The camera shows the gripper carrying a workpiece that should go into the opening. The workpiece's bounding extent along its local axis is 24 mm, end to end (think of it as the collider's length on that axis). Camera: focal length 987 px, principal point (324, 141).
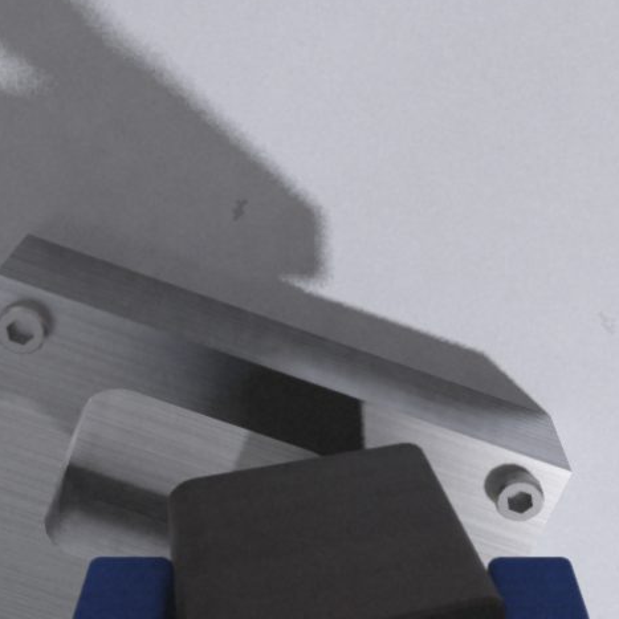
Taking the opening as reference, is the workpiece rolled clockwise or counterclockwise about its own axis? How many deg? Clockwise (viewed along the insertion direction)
21° counterclockwise
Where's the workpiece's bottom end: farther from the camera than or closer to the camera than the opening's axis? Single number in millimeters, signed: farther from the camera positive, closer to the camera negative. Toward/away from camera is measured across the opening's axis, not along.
-7.6
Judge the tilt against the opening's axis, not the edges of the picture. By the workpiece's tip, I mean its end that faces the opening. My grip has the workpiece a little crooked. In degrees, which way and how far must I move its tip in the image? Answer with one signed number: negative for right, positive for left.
-16°
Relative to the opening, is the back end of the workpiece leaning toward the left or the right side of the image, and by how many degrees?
Toward the right side, 16 degrees
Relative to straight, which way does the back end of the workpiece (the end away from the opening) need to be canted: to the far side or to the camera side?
Camera side
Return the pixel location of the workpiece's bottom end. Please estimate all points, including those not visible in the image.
(299, 532)
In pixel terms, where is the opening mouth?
(189, 504)
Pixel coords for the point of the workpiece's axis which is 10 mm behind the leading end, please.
(320, 597)
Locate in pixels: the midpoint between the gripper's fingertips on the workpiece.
(330, 592)
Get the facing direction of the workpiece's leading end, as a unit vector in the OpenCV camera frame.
[-0.26, -0.37, 0.89]
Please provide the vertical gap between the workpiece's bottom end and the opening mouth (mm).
12.7
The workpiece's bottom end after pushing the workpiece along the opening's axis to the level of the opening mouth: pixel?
(302, 469)
